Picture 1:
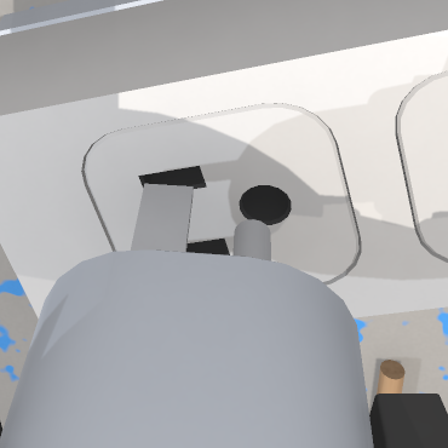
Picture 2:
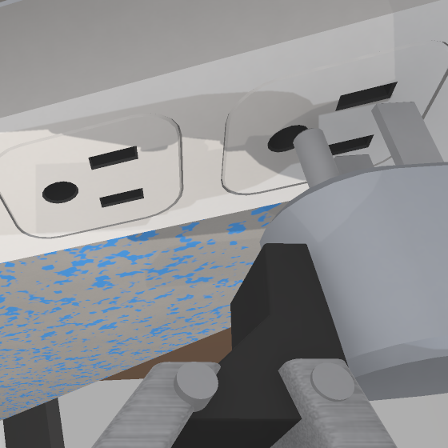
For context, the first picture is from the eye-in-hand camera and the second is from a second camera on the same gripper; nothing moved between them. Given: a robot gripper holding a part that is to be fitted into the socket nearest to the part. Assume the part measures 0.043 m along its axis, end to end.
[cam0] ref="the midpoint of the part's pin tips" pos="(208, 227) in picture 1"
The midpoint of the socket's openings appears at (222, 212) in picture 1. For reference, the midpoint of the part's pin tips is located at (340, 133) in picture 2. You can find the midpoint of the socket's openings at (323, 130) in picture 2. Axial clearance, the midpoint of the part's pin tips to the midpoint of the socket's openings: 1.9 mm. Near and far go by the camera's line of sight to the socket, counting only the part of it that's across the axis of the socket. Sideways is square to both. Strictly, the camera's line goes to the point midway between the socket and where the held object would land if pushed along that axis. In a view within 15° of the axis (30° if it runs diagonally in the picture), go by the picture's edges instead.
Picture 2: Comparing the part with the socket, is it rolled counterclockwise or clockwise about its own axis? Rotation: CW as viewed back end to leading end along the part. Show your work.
Across its leading end, its midline runs from (293, 136) to (386, 131)
Matched to the socket, that would run from (289, 145) to (392, 121)
So it's rolled about 16° clockwise
Answer: Clockwise
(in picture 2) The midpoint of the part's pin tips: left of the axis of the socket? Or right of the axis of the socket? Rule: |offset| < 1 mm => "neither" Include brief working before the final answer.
Leading end at (340, 133), socket at (323, 130)
Gap along the axis ≈ 1.9 mm
Pushed straight in, it lands at (336, 125)
Its miss has a component of 14.2 px right
Scale that way ≈ 6.79 px/mm
Offset = 14.2 / 6.79 = 2.1 mm
Answer: Right
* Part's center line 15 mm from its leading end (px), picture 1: (199, 322)
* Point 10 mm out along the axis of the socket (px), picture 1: (218, 270)
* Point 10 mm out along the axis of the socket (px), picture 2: (342, 177)
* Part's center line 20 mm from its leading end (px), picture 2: (381, 234)
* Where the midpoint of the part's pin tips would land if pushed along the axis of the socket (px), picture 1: (208, 217)
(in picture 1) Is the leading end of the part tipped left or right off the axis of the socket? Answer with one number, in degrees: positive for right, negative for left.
0
